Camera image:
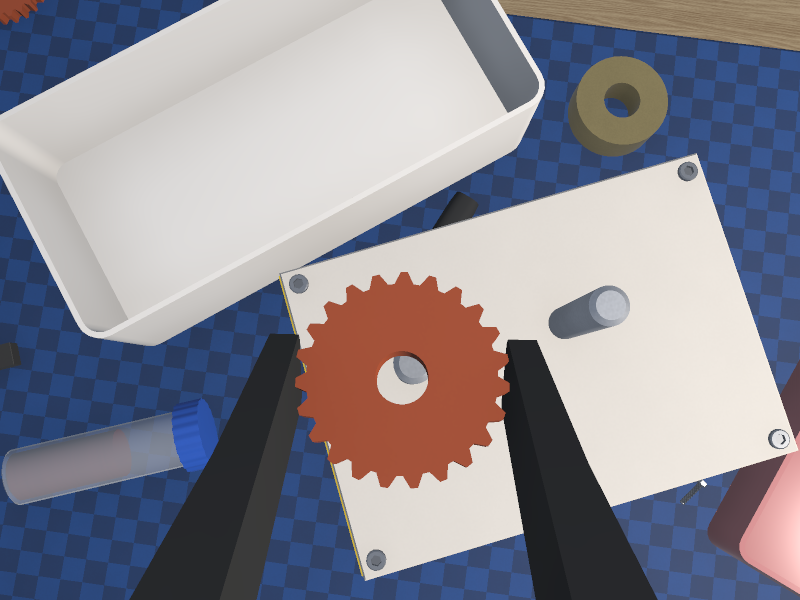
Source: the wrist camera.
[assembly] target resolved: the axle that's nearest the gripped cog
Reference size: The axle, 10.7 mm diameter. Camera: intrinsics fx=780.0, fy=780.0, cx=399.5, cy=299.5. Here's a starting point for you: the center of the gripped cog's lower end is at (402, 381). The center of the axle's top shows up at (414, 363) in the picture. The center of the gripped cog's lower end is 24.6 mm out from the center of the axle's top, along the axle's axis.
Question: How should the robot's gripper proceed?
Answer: Swing the gripped cog's rear end 5 degrees toward the bottom of the picture, pivoting on its leading end. Move the gripped cog 3.0 mm to the right and 4.7 mm toward the top of the picture. Then guide it straight on.
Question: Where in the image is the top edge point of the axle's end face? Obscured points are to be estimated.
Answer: (414, 347)
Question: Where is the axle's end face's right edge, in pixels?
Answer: (429, 363)
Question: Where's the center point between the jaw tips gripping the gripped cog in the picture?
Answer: (402, 369)
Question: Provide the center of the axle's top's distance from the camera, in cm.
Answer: 19.9 cm
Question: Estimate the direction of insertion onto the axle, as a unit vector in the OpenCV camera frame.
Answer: [0.00, 0.11, 0.99]
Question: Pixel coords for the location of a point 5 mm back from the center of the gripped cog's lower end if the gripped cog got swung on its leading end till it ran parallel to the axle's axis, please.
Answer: (402, 380)
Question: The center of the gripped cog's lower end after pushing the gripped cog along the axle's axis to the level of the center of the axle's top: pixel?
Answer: (402, 381)
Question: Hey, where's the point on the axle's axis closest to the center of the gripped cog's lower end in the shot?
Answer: (415, 359)
